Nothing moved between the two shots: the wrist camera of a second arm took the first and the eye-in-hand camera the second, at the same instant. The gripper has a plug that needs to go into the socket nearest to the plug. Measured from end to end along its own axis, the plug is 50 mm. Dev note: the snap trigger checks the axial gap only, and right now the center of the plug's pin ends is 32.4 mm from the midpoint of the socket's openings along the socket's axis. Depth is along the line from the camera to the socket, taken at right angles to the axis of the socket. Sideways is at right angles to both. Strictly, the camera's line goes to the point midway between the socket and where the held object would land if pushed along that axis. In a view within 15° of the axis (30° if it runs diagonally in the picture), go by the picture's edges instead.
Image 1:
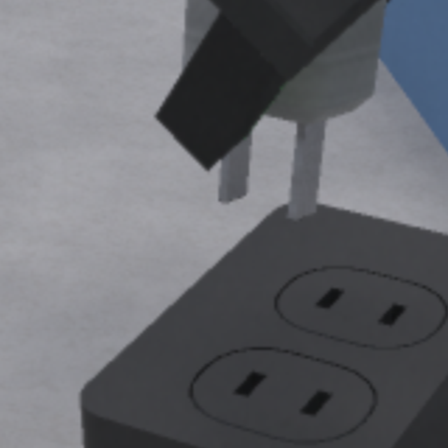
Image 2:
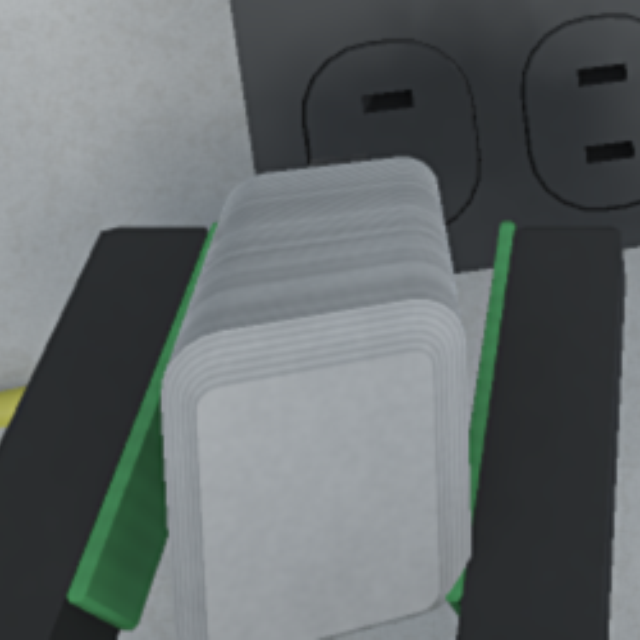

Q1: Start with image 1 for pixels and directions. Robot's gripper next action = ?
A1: Tilt the plug's rear end 4 deg to the left and 11 deg nearer to the camera, pivoting on its tip. Twist it 5 deg anticlockwise, as seen from its rear end. Shift the plug 3.6 mm to the right and 1.9 mm nearer to the camera. Then push it straight in.
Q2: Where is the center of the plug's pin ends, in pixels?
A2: (266,208)
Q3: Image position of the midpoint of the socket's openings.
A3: (282,393)
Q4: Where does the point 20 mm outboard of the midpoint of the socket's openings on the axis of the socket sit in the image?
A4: (286,287)
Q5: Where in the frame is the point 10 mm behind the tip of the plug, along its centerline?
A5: (272,142)
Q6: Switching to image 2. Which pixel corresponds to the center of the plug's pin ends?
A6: (341,212)
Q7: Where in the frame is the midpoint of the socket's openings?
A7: (392,141)
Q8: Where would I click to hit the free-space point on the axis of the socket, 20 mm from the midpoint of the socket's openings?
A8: (365,198)
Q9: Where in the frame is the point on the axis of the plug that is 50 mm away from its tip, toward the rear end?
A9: (323,499)
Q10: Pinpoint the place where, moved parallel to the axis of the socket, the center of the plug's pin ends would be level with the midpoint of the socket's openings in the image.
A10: (390,116)
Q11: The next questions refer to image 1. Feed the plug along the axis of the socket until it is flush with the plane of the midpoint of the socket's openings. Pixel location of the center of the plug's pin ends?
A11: (262,387)
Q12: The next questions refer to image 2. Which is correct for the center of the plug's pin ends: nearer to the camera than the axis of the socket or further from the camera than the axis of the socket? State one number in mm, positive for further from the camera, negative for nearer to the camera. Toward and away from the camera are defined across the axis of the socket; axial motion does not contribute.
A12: -3.5
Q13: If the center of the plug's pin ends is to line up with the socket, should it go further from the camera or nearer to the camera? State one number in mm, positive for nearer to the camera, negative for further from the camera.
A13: -3.5
